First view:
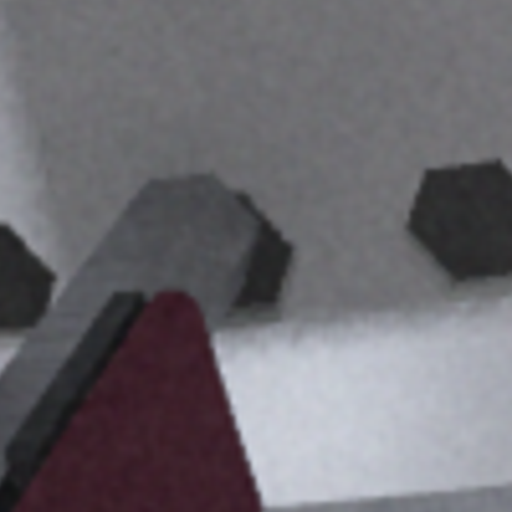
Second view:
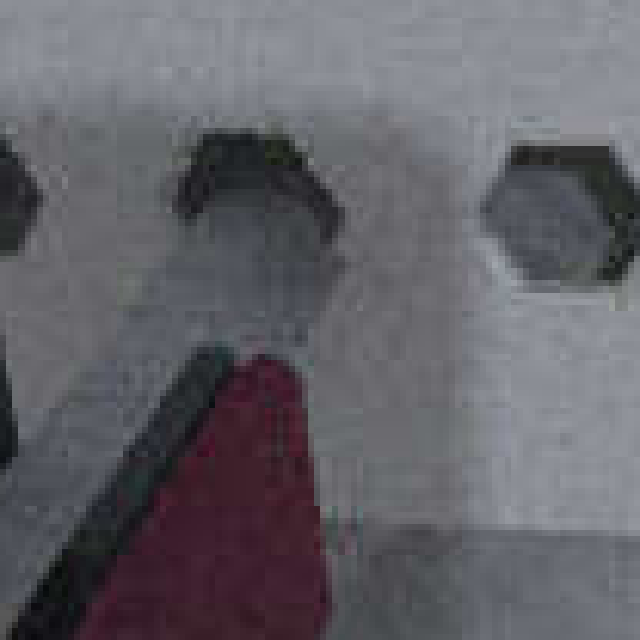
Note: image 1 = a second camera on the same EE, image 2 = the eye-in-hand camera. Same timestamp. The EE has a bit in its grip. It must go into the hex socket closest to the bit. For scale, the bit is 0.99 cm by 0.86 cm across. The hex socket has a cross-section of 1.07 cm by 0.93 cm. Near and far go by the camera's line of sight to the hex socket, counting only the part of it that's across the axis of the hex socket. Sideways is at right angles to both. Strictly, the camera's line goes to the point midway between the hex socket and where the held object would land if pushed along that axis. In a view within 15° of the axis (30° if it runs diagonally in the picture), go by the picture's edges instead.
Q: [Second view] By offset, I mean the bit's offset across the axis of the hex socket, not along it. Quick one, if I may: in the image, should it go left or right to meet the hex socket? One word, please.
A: left

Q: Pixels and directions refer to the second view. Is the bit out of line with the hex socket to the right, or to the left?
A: right

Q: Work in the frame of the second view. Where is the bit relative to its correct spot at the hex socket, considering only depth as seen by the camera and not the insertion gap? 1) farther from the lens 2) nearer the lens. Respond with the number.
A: 1

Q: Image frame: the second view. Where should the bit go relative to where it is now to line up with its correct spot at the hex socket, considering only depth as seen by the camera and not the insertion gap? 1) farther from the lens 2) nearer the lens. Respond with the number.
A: 2
